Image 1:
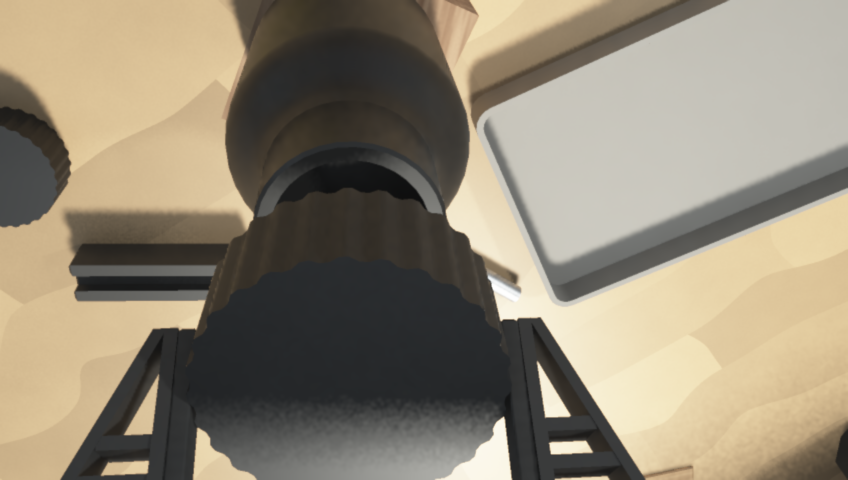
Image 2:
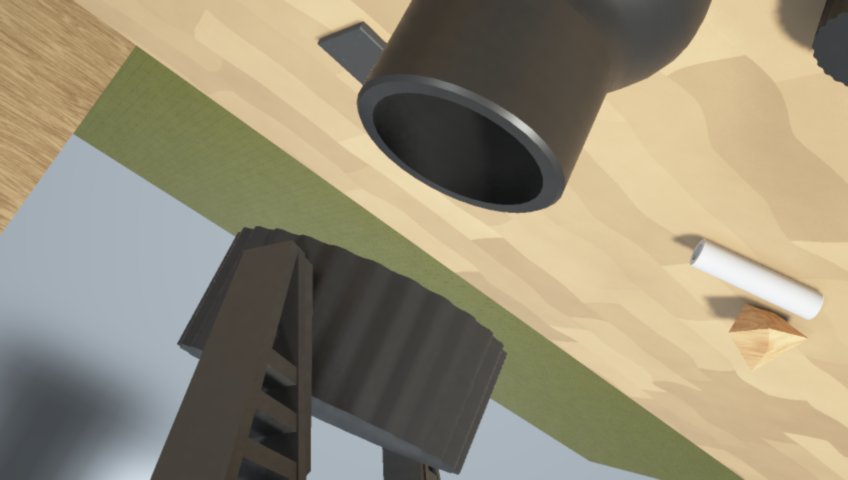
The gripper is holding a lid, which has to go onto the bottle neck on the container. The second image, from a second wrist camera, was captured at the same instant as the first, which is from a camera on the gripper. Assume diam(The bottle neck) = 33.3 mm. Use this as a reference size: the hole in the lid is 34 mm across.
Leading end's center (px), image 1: (353,313)
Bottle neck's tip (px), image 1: (351,233)
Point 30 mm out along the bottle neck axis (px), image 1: (353,342)
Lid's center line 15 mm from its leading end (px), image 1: (351,386)
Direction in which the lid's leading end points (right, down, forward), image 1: [-0.06, -0.52, 0.85]
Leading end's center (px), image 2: (370,300)
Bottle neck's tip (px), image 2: (455,153)
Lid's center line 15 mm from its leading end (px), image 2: (322,402)
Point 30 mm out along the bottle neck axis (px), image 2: (364,334)
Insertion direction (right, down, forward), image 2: [0.42, -0.85, 0.33]
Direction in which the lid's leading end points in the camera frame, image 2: [0.40, -0.87, 0.31]
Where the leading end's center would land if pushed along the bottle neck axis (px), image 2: (446,150)
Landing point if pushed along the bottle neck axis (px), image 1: (351,225)
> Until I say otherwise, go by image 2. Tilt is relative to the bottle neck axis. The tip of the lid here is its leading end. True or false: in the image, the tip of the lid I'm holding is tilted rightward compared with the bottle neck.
False
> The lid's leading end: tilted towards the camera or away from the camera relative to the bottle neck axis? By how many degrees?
Towards, 1.1°
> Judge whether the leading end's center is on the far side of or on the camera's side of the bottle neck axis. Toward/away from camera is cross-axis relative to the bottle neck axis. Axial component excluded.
Far side
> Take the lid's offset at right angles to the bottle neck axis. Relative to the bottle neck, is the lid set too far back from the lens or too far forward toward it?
Too far back from the lens, 1 mm.
